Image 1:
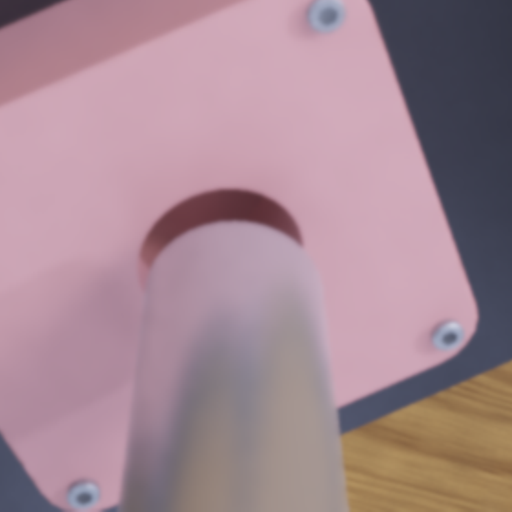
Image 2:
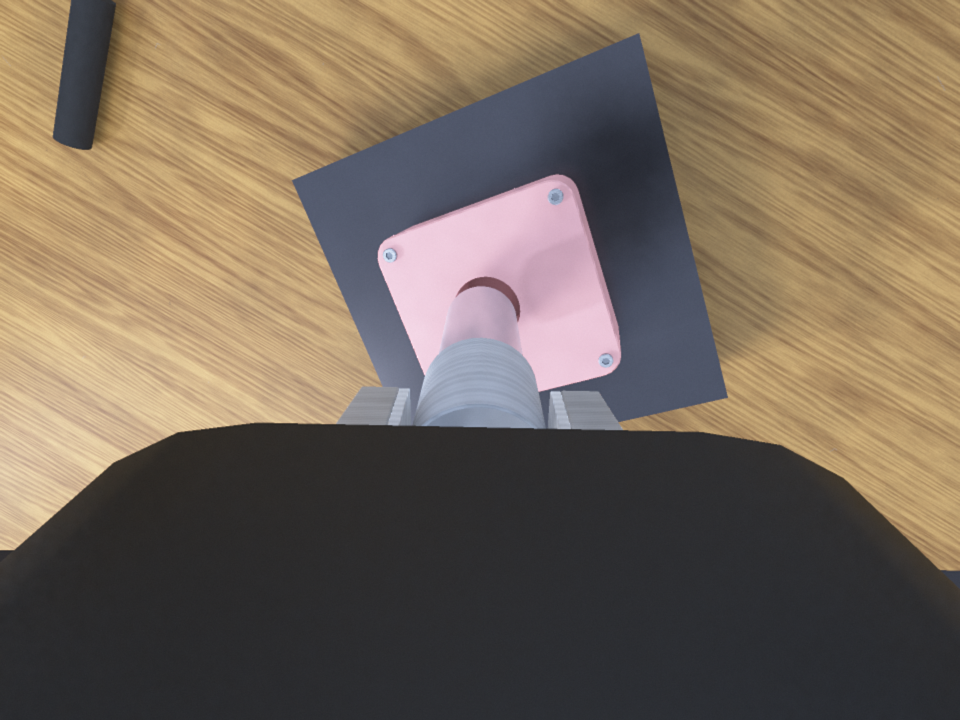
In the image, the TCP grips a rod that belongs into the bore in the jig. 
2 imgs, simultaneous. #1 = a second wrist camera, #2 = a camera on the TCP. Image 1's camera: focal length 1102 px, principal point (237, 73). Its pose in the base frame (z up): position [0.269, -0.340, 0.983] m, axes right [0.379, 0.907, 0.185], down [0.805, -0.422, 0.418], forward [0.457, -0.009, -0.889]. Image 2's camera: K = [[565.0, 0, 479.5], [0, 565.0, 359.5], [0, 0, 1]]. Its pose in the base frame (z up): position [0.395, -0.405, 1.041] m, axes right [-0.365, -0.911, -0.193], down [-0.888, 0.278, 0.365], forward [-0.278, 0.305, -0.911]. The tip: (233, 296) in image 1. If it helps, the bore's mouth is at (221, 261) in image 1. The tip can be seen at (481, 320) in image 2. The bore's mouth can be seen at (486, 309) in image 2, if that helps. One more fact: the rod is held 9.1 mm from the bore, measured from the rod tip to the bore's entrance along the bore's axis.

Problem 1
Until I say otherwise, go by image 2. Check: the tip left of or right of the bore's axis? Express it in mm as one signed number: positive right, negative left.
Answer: 0.0
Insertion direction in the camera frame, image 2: [0.19, -0.36, 0.91]
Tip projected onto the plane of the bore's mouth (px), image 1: (221, 255)
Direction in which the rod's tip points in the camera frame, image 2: [0.01, -0.37, 0.93]
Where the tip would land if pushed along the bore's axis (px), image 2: (486, 312)
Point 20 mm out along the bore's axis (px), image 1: (250, 357)
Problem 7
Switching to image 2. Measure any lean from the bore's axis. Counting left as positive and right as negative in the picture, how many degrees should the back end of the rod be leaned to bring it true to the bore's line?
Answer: 11°
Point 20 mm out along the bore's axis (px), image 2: (474, 328)
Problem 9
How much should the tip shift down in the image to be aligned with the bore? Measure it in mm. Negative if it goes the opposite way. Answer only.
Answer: -0.9
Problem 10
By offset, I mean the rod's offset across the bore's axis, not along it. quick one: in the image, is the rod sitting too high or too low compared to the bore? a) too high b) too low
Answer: b
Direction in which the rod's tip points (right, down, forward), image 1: [0.00, -0.43, 0.90]
